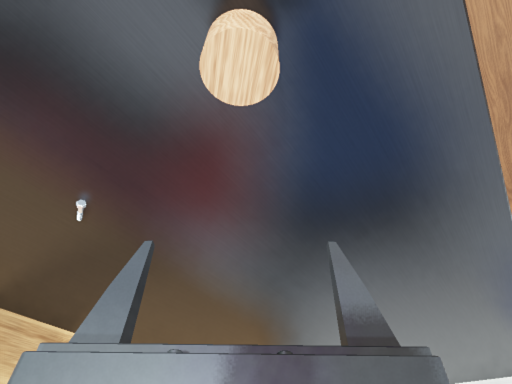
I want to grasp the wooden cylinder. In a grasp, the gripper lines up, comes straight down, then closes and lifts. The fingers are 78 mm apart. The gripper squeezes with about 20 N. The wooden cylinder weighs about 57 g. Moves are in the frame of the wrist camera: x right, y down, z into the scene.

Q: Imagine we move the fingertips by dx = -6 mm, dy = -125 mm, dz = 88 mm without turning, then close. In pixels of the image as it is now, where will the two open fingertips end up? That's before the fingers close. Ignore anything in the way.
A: (184, 52) and (292, 51)

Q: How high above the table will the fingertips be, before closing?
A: 24 mm

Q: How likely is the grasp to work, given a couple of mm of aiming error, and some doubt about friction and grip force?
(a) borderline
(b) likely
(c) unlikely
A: b
